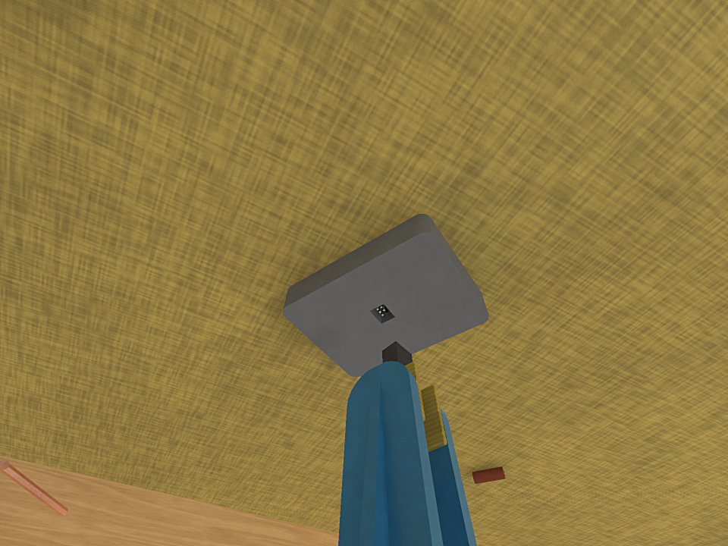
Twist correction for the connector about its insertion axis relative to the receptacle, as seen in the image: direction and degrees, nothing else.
clockwise 9°
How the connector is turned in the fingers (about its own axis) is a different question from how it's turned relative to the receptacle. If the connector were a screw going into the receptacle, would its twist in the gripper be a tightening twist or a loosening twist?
It would be a loosening twist of 9 degrees.
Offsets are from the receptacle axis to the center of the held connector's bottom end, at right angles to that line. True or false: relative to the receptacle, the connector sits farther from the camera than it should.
False
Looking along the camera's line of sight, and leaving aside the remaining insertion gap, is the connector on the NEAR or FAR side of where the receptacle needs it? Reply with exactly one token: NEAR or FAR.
NEAR
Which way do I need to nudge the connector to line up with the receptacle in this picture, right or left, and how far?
Left, 4.8 mm
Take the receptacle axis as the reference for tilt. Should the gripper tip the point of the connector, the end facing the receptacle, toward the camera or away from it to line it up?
Toward the camera
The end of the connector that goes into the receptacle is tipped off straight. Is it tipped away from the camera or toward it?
away
